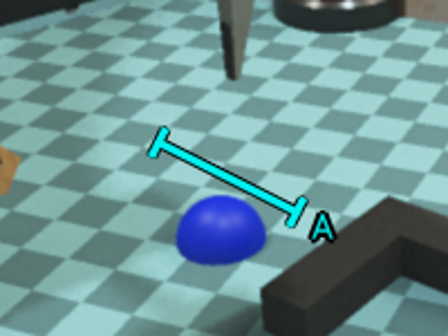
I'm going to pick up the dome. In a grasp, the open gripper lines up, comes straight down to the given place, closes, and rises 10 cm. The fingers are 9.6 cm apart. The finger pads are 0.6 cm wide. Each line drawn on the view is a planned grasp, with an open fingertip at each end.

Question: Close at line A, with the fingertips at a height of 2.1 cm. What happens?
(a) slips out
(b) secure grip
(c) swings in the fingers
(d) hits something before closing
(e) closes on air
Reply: e
